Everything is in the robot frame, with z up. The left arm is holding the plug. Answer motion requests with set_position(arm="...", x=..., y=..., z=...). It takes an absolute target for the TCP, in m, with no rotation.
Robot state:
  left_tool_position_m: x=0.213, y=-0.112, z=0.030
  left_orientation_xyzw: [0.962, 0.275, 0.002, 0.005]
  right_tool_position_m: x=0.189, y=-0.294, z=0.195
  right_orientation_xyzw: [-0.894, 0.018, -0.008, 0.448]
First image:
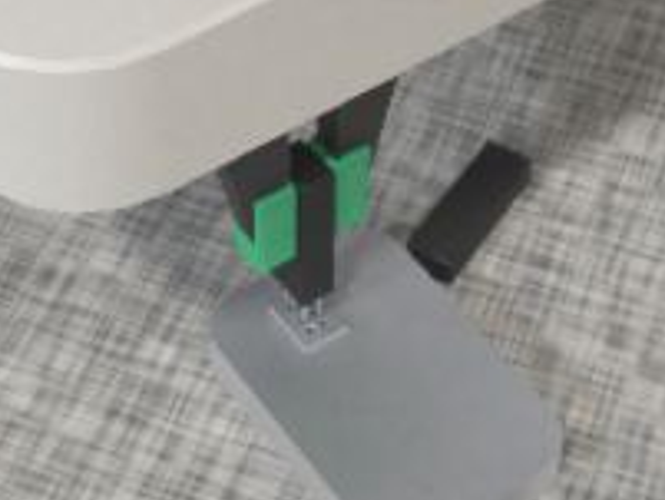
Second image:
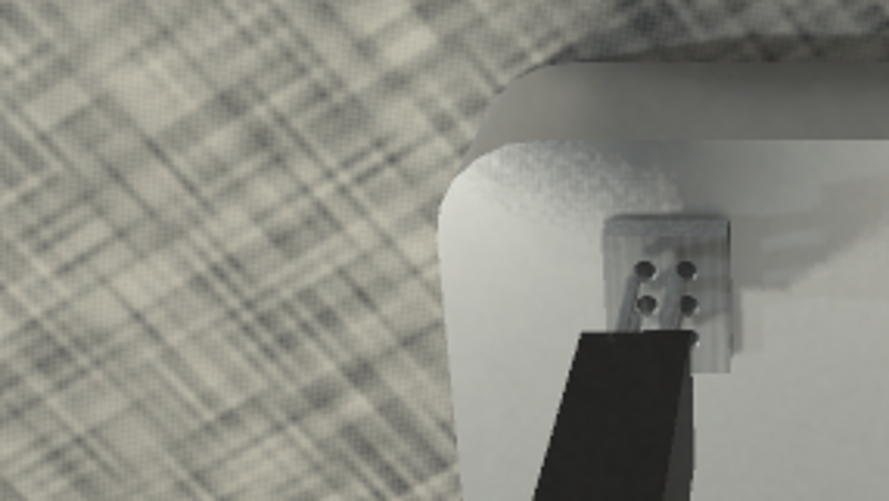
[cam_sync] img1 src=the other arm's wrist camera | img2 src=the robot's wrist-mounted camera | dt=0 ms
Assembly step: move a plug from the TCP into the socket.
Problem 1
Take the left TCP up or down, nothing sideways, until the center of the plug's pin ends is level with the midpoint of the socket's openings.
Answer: set_position(arm="left", x=0.213, y=-0.112, z=0.028)
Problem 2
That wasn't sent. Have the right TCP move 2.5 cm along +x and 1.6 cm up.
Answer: set_position(arm="right", x=0.214, y=-0.294, z=0.211)
